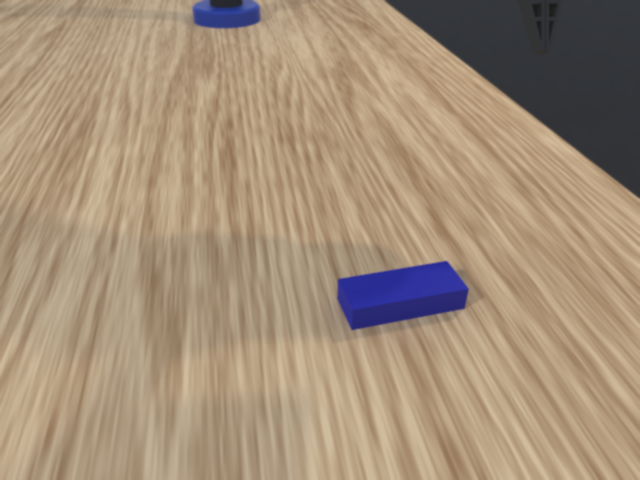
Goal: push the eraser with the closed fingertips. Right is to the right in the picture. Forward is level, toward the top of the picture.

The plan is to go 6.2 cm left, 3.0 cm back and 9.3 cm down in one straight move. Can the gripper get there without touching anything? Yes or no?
Yes
